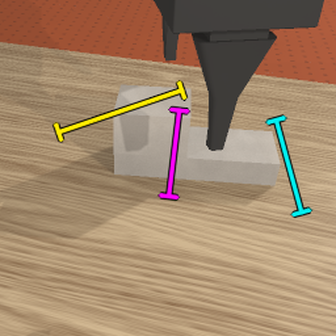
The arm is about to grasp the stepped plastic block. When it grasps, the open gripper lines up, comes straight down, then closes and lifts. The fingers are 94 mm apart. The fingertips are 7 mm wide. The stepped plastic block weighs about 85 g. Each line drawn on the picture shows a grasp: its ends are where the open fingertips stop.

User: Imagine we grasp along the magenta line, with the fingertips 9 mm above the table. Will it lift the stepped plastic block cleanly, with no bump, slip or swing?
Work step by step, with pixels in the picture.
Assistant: Open fingertips: [168, 196] and [179, 110]
Way in: clear.
The fingers overlap it by 33 mm from their tips.
Width at the pads: 34 mm
Once gripped, the pads press on it head-on.
Weight: about 85 g
Center of mass: [177, 139], 1 mm horizontally from the middle of where it's gripped
The pads can hold that.
Answer: Yes
